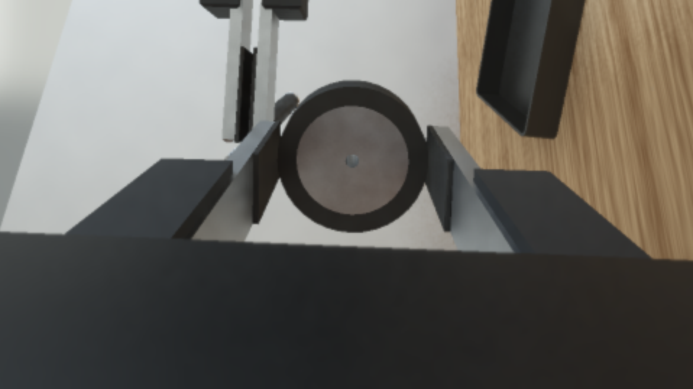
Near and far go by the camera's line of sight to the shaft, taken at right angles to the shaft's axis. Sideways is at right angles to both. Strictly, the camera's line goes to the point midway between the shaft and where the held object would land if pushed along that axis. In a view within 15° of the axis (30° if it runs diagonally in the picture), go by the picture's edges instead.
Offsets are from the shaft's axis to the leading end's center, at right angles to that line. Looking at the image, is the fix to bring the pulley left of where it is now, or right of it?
The fix is to bring it left.
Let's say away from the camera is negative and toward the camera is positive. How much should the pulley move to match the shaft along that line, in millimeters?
-23.9 mm
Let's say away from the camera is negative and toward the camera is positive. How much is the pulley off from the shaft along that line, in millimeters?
+23.9 mm
